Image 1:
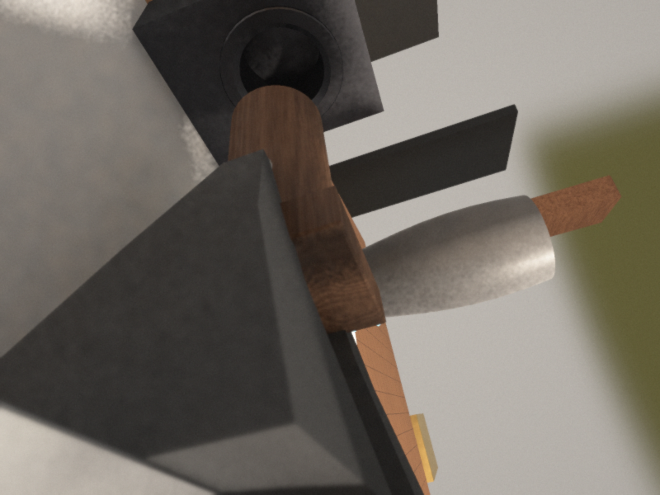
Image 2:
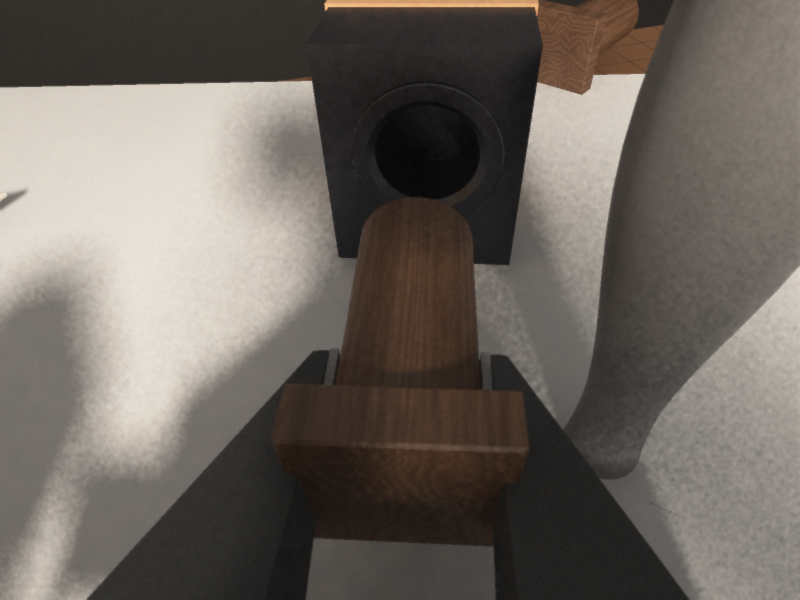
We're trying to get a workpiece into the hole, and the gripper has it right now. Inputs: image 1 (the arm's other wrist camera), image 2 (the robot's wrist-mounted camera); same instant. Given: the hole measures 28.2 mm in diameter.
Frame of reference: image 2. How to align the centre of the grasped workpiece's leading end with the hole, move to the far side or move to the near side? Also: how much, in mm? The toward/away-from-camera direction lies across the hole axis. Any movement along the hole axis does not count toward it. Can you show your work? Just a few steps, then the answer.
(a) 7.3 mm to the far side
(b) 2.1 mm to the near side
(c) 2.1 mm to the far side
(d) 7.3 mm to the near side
Image 2: tip at (416, 240), hole at (426, 159)
Image 1: tip at (277, 125), hole at (282, 74)
Let g be the gap along the axis, d the offset away from image 2's camera, and s the offset to the right in image 2
s ≈ 0.2 mm
In image 2 it looks 17.8 mm out along the axis: 0.51 g + 0.86 d = 17.8
In image 1 it looks -2.0 mm across the axis (right is positive): -0.97 d + 0.25 s = -2.0
Solving: g = 31.3 mm, d = 2.1 mm
Answer: b
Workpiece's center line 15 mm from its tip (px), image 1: (278, 157)
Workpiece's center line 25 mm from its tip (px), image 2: (411, 321)
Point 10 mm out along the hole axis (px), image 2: (423, 180)
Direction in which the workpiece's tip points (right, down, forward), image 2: [0.06, -0.72, 0.69]
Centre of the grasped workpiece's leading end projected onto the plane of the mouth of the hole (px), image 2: (426, 166)
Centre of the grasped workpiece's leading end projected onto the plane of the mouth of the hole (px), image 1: (276, 76)
